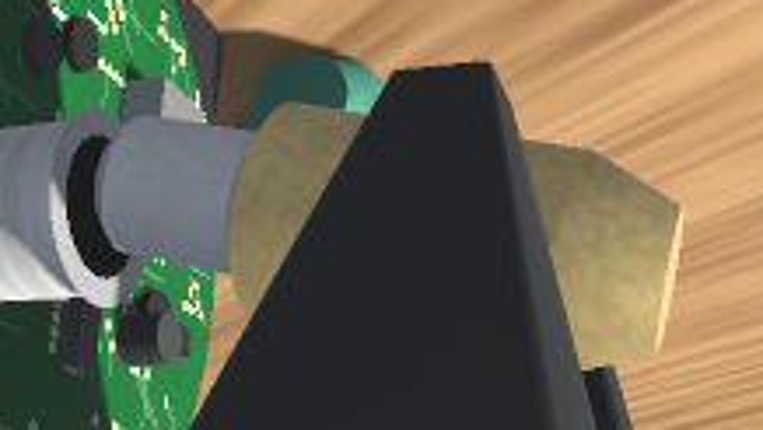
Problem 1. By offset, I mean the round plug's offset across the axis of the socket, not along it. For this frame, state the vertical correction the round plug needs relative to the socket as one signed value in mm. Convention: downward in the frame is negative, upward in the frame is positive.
-2.0 mm

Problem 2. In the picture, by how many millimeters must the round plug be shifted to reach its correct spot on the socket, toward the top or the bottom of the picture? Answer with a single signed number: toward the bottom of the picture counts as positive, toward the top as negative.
+2.0 mm

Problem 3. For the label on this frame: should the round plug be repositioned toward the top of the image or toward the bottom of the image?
Bottom

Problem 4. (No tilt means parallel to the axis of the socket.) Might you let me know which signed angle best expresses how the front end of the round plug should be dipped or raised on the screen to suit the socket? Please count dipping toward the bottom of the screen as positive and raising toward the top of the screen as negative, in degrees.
+14°
